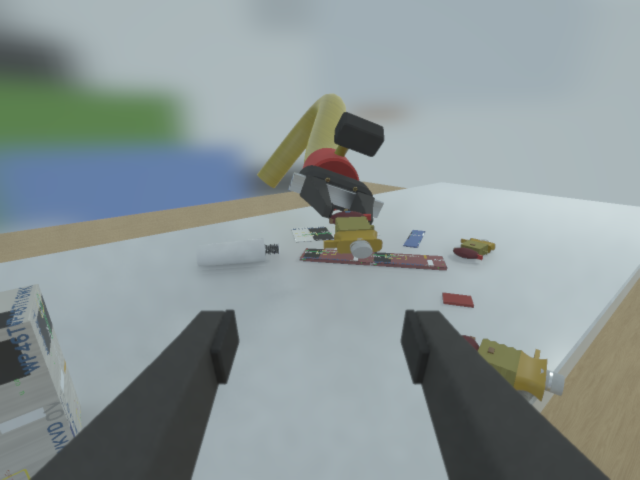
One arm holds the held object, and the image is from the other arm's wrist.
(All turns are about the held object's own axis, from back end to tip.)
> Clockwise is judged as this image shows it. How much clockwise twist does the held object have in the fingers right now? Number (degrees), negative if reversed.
-20
